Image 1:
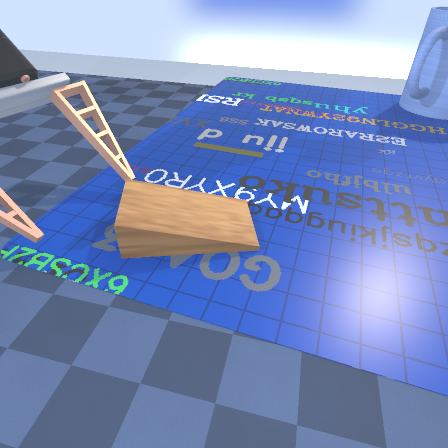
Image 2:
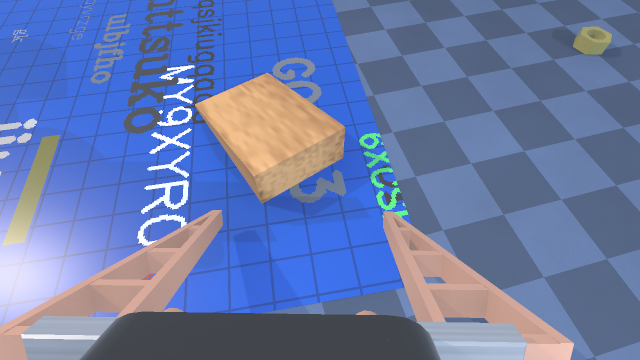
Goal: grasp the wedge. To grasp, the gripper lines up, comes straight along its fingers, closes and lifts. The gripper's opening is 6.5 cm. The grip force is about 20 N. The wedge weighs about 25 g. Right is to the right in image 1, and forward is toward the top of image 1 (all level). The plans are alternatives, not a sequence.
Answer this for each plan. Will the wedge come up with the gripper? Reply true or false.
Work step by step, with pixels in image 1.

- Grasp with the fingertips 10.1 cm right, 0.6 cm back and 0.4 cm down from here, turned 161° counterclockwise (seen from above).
Open fingertips: (221, 244) and (298, 200)
Their height above the table: 0.5 cm
Way in: a finger hits the wedge at (222, 241).
Answer: false

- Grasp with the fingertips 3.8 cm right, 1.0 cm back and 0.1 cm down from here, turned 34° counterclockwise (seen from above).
Open fingertips: (158, 188) and (146, 258)
Their height above the table: 0.9 cm
Way in: clear.
The fingers overlap it by 2.1 cm from their tips.
Width at the pads: 4.5 cm
Once gripped, the pads press on it head-on.
Weight: about 25 g
Center of mass: (173, 218)
The pads can hold that.
Answer: true

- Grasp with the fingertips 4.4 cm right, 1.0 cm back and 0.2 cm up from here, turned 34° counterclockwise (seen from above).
Open fingertips: (166, 184) and (157, 253)
Their height above the table: 1.1 cm
Way in: clear.
The fingers overlap it by 1.9 cm from their tips.
Width at the pads: 4.5 cm
Once gripped, the pads press on it head-on.
Weight: about 25 g
Center of mass: (173, 218)
The pads can hold that.
Answer: true

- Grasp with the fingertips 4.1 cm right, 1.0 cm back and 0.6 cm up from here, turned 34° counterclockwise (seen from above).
Open fingertips: (161, 179) and (150, 247)
Their height above the table: 1.5 cm
Way in: clear.
The fingers overlap it by 1.2 cm from their tips.
Width at the pads: 4.5 cm
Once gripped, the pads press on it head-on.
Weight: about 25 g
Center of mass: (173, 218)
The pads can hold that.
Answer: true

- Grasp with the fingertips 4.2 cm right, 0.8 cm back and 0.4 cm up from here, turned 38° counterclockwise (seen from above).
Open fingertips: (160, 180) and (160, 247)
Their height above the table: 1.4 cm
Way in: clear.
The fingers overlap it by 1.4 cm from their tips.
Width at the pads: 4.5 cm
Once gripped, the pads press on it about 5° from head-on.
Weight: about 25 g
Center of mass: (173, 218)
The pads can hold that.
Answer: true
